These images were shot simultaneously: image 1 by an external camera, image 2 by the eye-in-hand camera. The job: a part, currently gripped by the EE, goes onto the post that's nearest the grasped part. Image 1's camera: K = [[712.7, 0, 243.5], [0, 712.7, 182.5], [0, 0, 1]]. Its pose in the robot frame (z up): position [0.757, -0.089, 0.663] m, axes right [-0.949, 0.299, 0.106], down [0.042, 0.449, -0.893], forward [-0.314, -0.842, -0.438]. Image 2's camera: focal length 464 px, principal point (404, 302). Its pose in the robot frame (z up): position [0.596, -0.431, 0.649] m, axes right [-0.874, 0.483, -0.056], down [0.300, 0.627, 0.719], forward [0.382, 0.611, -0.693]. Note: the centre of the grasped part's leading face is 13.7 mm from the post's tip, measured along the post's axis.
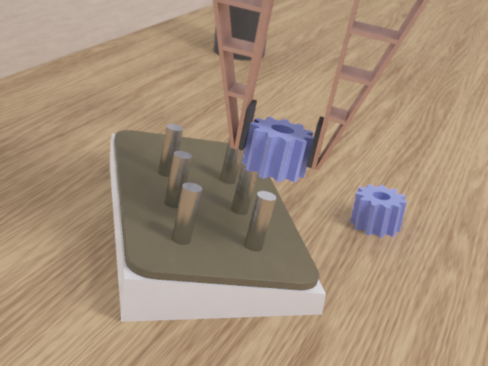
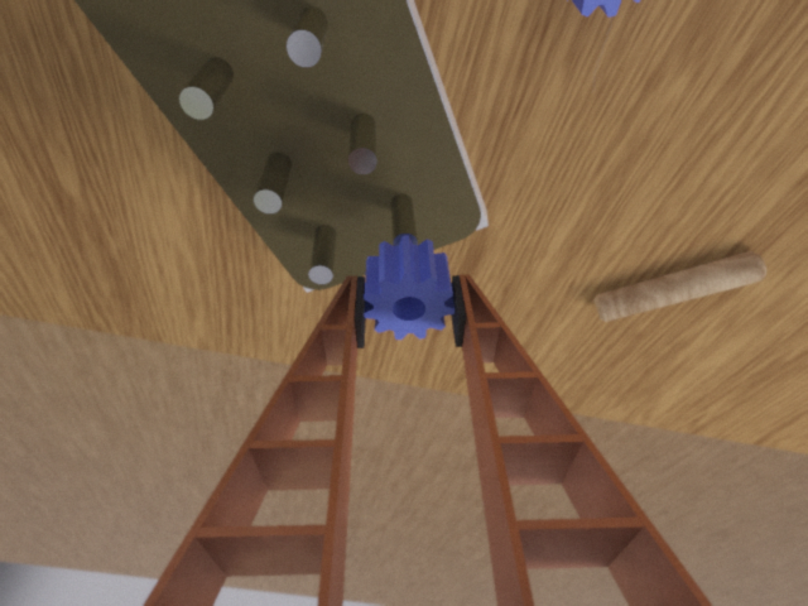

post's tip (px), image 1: (266, 195)
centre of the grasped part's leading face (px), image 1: (273, 168)
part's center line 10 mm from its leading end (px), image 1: (278, 146)
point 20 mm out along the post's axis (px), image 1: (277, 154)
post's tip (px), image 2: (405, 243)
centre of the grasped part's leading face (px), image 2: (407, 270)
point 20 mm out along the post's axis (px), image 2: (408, 281)
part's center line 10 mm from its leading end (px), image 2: (408, 290)
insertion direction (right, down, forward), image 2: [-0.05, -0.69, 0.73]
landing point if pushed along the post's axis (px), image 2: (405, 245)
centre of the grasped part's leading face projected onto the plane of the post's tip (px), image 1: (266, 196)
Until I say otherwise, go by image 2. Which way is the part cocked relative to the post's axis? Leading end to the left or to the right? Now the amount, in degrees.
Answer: 1.7° right
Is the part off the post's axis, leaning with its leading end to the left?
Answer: no
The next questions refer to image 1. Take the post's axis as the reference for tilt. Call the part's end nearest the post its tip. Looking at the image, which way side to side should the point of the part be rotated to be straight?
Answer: Left
